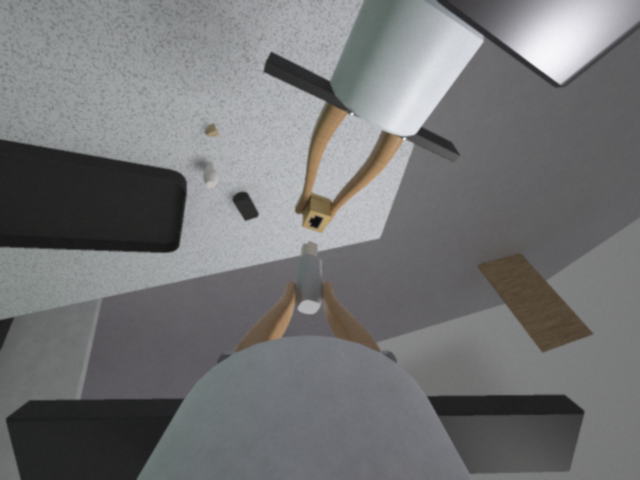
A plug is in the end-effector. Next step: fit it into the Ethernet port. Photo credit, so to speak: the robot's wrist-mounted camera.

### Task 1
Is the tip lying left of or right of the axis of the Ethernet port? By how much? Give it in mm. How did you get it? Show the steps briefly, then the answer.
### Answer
Tip at (309, 247), Ethernet port at (316, 222)
Gap along the axis ≈ 28.9 mm
Pushed straight in, it lands at (309, 222)
Its miss has a component of 6.7 px left
Scale that way ≈ 1.27 px/mm
Offset = 6.7 / 1.27 = 5.3 mm
=> left, 5.3 mm
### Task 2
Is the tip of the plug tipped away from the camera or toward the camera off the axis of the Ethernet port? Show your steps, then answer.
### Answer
If it were straight, the plug would be seen about 45° from end-on
It's seen about 41° from end-on
Its back end leans 45 - 41 = 4° toward the camera, so its tip points away from the camera
=> away
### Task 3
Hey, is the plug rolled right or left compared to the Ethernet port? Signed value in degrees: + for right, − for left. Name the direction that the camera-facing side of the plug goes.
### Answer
2
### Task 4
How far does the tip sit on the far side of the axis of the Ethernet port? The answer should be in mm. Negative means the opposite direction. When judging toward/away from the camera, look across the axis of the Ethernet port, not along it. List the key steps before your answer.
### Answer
Tip at (309, 247), Ethernet port at (316, 222)
Gap along the axis ≈ 28.9 mm
Pushed straight in, it lands at (309, 222)
Its miss has a component of 0.0 px toward the camera
Scale that way ≈ 0.98 px/mm
Offset = 0.0 / 0.98 = 0.0 mm
=> 0.0
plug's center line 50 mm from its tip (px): (308, 305)
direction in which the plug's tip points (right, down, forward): [-0.02, -0.63, 0.78]
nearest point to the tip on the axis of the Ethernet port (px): (317, 247)
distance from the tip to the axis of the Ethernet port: 5.3 mm
